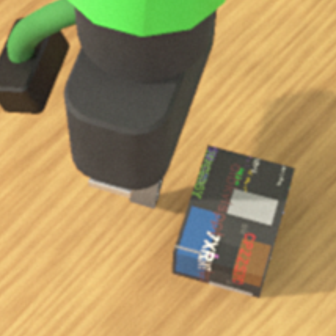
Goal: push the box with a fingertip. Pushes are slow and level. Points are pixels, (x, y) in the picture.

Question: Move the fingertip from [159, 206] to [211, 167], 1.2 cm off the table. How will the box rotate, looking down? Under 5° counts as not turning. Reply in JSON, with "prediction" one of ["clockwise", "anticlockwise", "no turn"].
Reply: {"prediction": "clockwise"}
